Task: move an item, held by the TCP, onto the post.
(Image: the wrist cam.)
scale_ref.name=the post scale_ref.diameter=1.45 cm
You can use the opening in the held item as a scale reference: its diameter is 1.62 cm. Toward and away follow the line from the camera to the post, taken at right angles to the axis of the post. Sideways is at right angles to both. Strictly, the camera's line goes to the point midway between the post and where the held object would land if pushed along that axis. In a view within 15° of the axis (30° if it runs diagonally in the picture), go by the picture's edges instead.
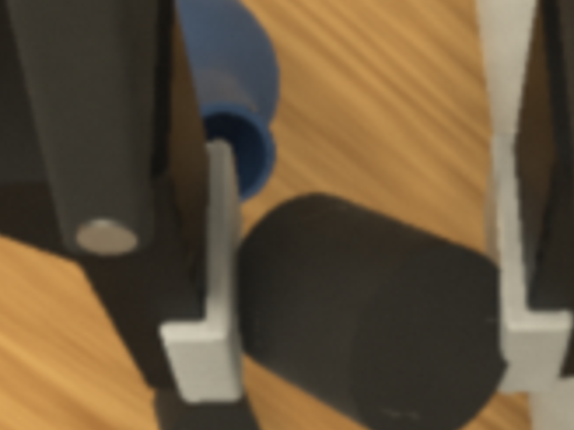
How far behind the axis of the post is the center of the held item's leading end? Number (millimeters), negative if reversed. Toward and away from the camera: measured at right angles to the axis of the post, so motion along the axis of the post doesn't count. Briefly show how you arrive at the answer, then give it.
Leading end at (304, 283), post at (222, 156)
Gap along the axis ≈ 49.5 mm
Pushed straight on, it lands at (228, 148)
Its miss has a component of 3.6 px toward the viewer
Scale that way ≈ 7.3 px/mm
Offset = 3.6 / 7.3 = 0.5 mm
Answer: -0.5

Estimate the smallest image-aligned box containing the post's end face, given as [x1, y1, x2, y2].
[167, 102, 276, 209]

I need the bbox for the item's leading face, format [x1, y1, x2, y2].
[223, 192, 380, 372]

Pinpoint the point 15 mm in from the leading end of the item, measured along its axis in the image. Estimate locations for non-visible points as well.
(392, 326)

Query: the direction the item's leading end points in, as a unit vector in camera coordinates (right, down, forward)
[-0.54, -0.28, 0.79]

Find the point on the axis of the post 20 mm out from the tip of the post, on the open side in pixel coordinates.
(247, 203)

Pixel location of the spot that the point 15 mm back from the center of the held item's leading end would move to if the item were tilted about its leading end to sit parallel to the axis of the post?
(337, 341)
